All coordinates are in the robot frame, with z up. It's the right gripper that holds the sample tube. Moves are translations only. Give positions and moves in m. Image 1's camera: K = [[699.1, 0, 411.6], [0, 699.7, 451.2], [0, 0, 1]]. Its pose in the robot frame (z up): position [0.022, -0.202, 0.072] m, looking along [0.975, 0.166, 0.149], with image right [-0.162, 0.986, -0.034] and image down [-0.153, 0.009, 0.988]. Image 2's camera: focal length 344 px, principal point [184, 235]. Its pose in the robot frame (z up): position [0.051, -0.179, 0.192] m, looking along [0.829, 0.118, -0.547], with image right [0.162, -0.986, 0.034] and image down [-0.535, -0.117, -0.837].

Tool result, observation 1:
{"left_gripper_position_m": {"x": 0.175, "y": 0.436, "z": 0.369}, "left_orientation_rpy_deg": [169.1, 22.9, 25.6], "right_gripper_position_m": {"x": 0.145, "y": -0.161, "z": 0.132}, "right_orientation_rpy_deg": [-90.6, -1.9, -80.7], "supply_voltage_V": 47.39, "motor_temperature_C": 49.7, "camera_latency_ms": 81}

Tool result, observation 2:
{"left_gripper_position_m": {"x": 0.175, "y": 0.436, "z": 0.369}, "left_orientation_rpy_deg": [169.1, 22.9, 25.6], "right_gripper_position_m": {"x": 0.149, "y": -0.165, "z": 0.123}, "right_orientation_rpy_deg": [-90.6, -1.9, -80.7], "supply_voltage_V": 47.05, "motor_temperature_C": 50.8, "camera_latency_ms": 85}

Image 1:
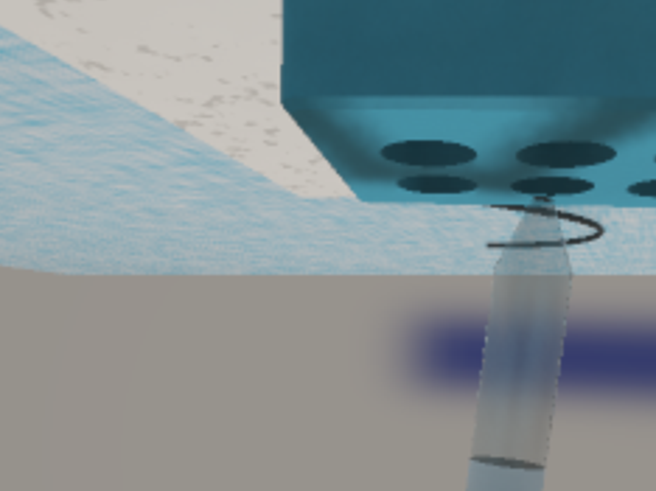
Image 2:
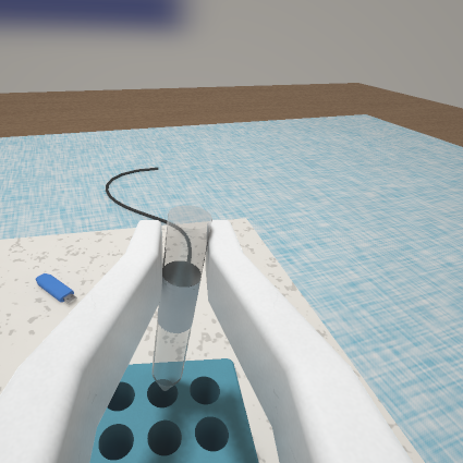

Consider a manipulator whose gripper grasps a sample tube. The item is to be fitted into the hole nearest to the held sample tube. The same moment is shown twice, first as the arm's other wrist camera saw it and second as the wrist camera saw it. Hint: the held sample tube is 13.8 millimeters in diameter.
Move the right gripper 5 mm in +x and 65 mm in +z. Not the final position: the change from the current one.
{"x": 0.005, "y": 0.000, "z": 0.065}
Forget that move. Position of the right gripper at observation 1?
{"x": 0.145, "y": -0.161, "z": 0.132}
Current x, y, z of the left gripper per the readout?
{"x": 0.175, "y": 0.436, "z": 0.369}
